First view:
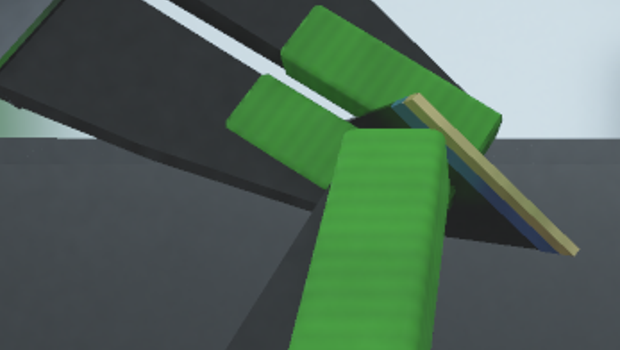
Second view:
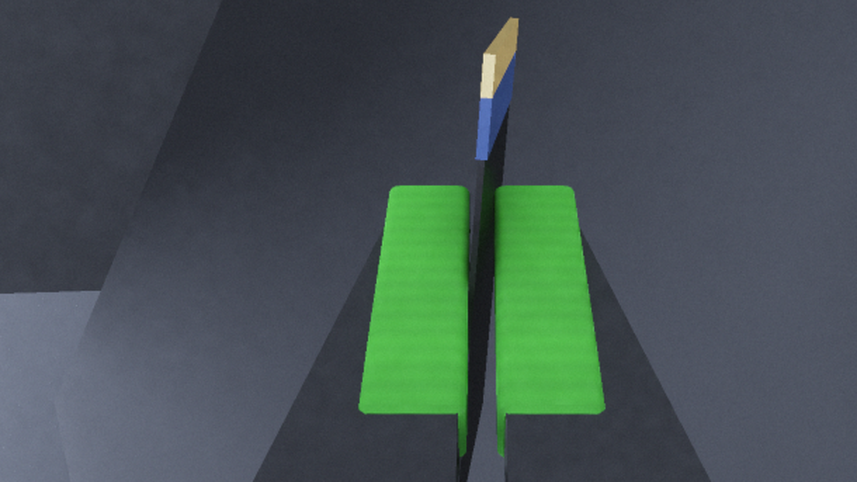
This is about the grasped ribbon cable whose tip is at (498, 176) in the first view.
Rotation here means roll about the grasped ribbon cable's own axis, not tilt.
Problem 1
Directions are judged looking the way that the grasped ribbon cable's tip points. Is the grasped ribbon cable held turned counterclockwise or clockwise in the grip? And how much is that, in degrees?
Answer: counterclockwise, 7.2°

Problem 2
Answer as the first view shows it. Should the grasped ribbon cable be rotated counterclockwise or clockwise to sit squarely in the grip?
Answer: counterclockwise
